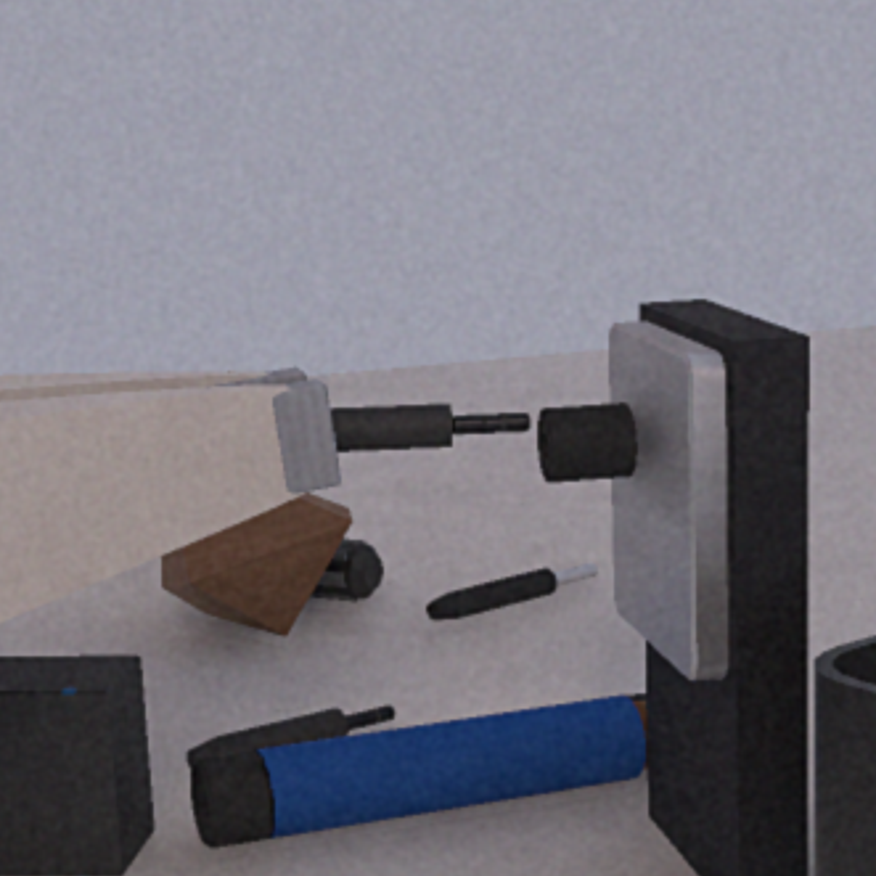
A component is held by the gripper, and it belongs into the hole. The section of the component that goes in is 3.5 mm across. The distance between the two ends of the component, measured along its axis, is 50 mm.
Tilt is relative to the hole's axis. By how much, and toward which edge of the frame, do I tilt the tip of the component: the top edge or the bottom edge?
2° toward the top edge
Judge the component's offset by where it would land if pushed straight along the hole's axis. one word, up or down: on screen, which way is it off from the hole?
up
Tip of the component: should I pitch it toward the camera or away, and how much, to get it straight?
Away, 7°
